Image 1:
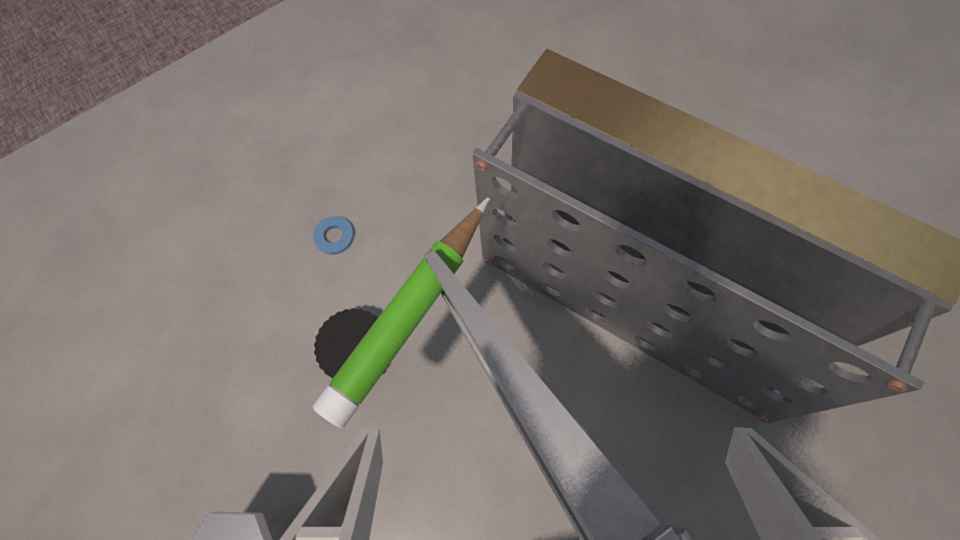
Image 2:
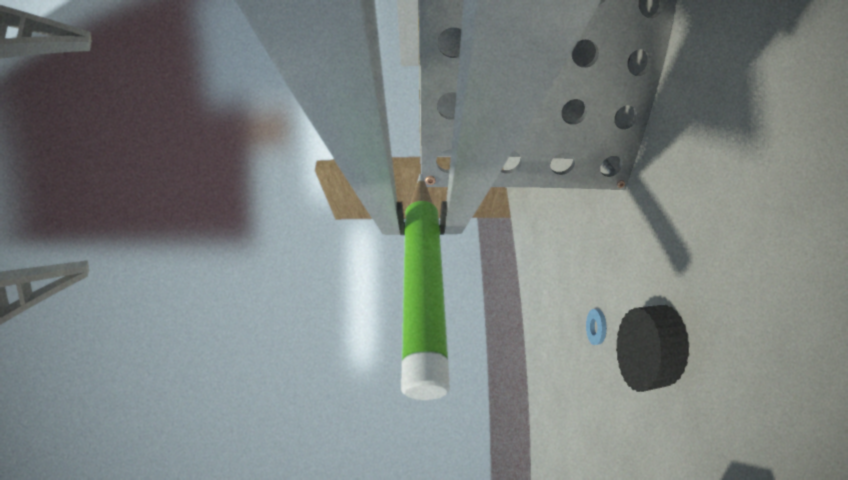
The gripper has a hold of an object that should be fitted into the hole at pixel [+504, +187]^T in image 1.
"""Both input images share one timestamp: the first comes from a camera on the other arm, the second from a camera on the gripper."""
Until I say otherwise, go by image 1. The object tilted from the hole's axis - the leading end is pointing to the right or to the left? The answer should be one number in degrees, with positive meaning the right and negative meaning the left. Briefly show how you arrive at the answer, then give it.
Leading end at [488, 198]
50 mm back along its center line: [422, 288]
If it were straight, that would be at [425, 289]
The difference has a component of 3.0 px to the left
At about 2.38 px/mm, that's 3.0 / 2.38 = 1.3 mm
Its back end leans asin(1.3 / 50) = 1° that way, so its leading end points to the right
Answer: +1
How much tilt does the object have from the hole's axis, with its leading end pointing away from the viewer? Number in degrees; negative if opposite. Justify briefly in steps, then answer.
If it were straight, the object would be seen about 68° from end-on
It's seen about 68° from end-on
Its back end leans 68 - 68 = 0°
Answer: 0
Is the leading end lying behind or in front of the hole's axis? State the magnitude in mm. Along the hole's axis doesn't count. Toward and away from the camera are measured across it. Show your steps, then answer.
Image 1: leading end at [488, 198], hole at [504, 187]
Image 2: leading end at [421, 175], hole at [449, 161]
Let g be the gap along the axis, d the offset away from image 1's camera, and s the offset to the right in image 1
s ≈ -3.3 mm
In image 1 it looks 7.8 mm out along the axis: 0.91 g + 0.41 d = 7.8
In image 2 it looks -15.8 mm across the axis (right is positive): 0.91 d + 0.42 s = -15.8
Solving: g = 15.7 mm, d = -15.8 mm
Answer: in front, 15.8 mm
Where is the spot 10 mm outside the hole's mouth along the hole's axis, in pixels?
[493, 203]
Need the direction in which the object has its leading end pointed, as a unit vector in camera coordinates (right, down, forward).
[0.56, -0.79, 0.26]
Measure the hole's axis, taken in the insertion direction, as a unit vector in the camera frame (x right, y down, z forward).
[0.54, -0.80, 0.28]
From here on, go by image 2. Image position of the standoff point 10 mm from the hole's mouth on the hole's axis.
[451, 171]
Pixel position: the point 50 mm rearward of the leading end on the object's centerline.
[422, 244]
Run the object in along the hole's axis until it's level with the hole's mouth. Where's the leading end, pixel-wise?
[420, 159]
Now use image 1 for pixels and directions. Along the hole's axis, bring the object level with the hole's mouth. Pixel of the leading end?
[507, 171]
